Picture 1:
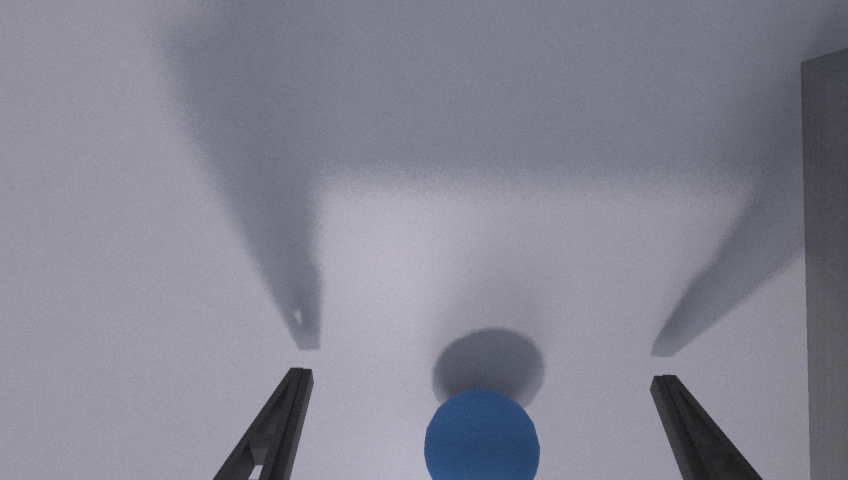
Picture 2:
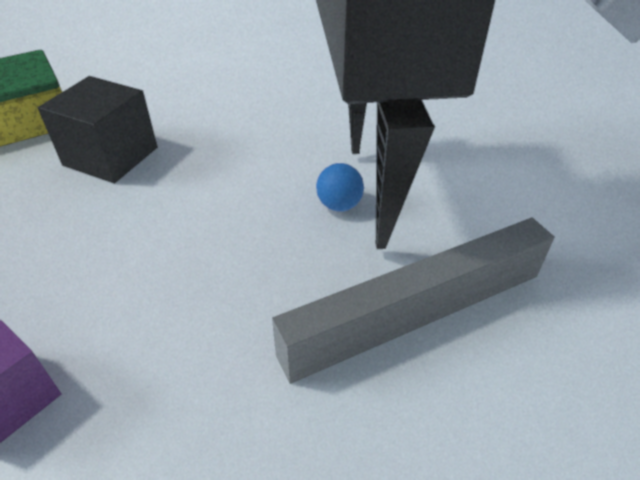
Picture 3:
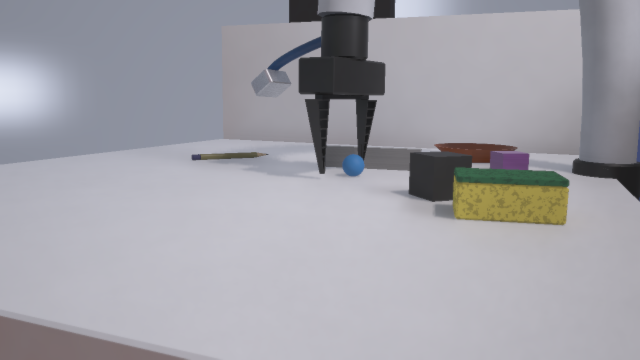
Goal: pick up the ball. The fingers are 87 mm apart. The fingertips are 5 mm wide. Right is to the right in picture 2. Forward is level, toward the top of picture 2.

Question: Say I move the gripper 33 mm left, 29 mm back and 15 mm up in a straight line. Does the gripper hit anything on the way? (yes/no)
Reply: no
